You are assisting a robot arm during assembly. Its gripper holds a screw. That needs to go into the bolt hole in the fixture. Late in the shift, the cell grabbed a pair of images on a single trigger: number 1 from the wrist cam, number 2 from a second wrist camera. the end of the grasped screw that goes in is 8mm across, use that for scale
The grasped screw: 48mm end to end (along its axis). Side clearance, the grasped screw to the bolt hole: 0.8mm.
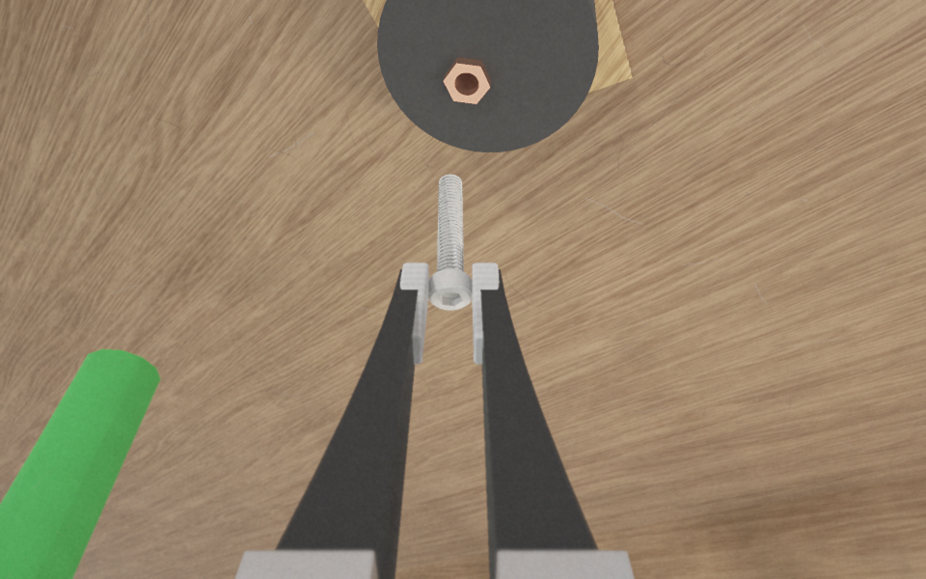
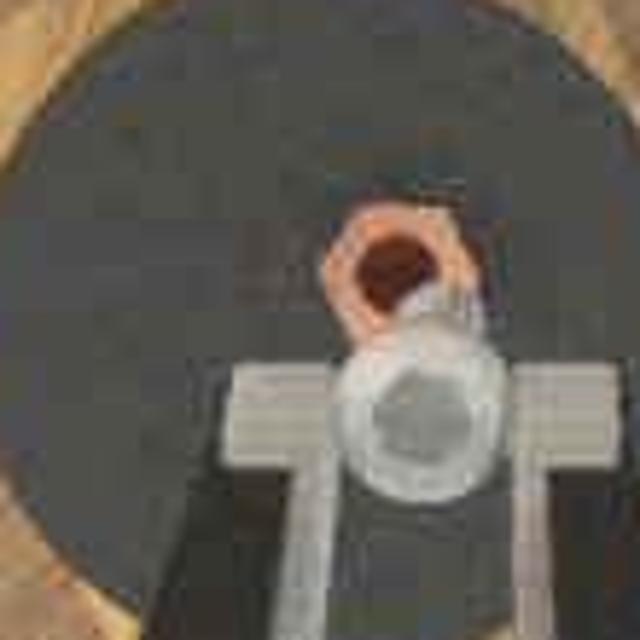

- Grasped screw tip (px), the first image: (450, 182)
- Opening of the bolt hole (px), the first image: (466, 84)
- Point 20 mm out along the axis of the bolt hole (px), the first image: (461, 113)
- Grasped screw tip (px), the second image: (441, 324)
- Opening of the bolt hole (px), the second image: (398, 275)
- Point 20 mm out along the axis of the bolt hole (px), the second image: (412, 308)
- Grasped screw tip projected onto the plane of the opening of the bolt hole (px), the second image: (396, 233)
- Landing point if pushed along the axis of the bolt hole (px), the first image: (467, 95)

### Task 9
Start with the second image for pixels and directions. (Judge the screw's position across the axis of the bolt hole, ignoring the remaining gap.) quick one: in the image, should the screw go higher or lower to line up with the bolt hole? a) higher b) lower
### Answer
b

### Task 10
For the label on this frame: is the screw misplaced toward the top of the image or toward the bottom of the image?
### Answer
Top

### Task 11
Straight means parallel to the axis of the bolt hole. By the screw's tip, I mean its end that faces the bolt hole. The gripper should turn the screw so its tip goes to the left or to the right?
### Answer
So the tip goes to the left.

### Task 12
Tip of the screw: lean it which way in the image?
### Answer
Left

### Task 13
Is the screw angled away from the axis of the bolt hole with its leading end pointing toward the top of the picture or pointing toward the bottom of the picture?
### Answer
Down

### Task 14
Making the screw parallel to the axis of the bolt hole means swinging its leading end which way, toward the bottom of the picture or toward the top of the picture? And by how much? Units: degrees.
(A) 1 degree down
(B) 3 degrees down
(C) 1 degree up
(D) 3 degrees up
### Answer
D

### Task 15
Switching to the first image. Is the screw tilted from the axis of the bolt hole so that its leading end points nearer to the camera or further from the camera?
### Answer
Nearer

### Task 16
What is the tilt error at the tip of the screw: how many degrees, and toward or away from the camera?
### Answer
2° toward the camera
